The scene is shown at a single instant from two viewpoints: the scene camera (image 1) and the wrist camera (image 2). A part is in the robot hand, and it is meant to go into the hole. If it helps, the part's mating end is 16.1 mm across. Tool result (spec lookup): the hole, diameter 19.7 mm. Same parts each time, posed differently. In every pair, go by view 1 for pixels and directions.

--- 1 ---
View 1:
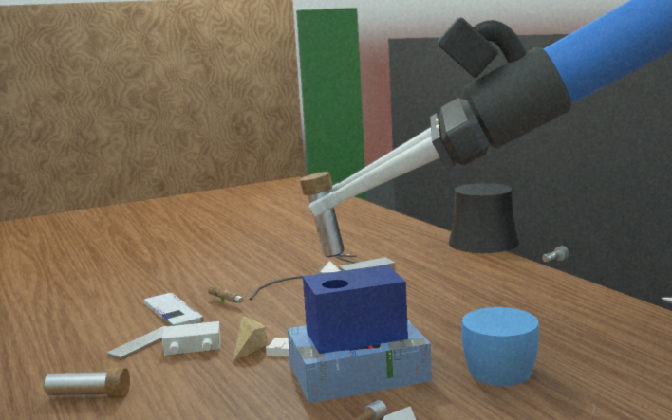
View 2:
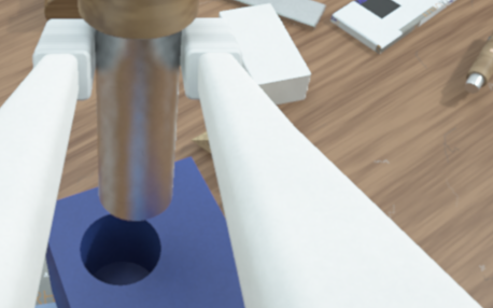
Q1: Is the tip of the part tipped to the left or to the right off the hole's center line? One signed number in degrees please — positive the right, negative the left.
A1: +11

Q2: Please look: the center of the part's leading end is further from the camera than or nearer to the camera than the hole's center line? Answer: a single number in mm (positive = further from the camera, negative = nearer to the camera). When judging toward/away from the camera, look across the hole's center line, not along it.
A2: +4

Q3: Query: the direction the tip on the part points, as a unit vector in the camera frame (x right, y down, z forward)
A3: [0.24, 0.95, 0.20]

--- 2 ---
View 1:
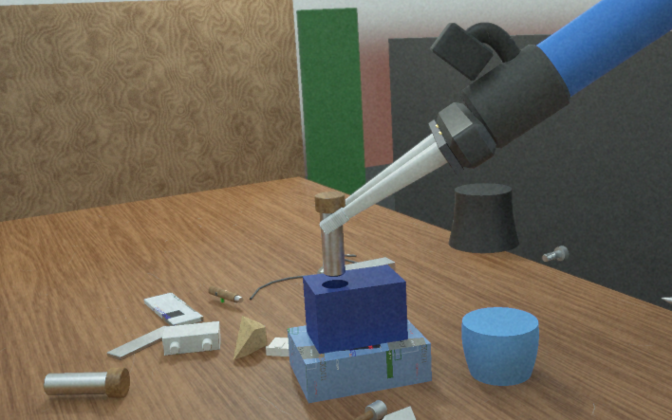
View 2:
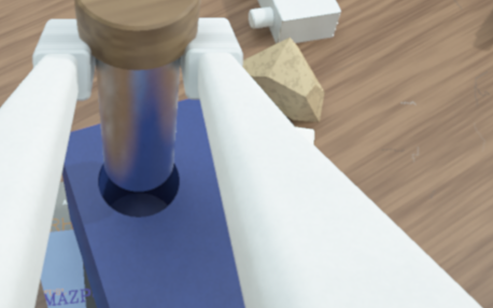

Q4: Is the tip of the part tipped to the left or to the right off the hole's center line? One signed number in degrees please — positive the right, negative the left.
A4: 0

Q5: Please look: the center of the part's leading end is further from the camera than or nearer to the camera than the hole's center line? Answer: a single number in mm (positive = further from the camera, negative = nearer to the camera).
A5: 0

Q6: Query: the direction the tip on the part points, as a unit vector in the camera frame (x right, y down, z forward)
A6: [0.05, 0.97, 0.24]
